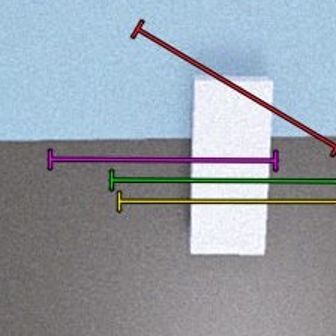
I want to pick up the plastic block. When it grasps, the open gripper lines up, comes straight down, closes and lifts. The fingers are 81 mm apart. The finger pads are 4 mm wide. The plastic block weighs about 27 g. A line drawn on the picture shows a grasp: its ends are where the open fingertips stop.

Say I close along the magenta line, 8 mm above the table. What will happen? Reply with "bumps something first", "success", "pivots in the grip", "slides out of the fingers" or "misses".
success
